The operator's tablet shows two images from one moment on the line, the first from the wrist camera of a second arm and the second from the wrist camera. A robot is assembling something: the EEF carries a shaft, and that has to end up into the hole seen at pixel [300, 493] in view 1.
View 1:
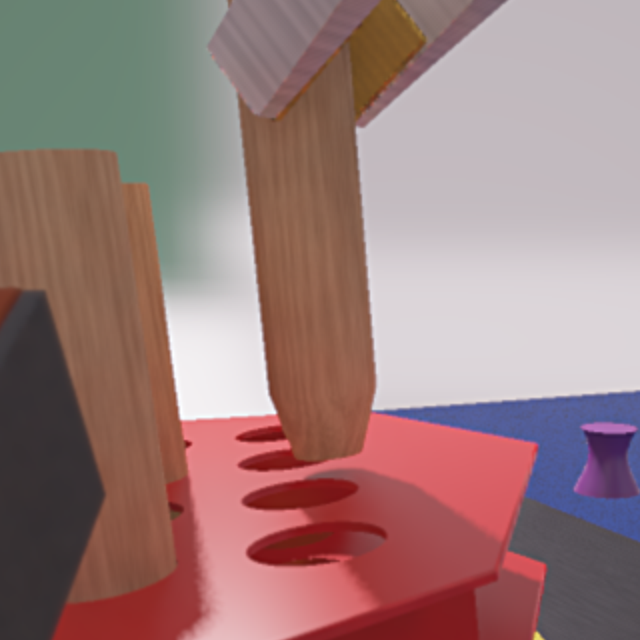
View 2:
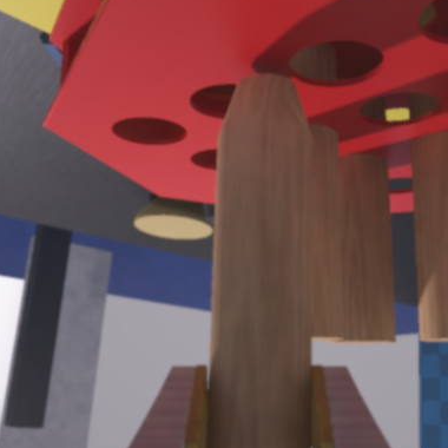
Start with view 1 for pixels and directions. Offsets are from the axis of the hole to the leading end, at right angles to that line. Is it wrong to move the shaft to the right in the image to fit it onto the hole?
Yes
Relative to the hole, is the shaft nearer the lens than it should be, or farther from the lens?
Farther
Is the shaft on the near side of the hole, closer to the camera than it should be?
No
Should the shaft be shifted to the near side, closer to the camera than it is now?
Yes
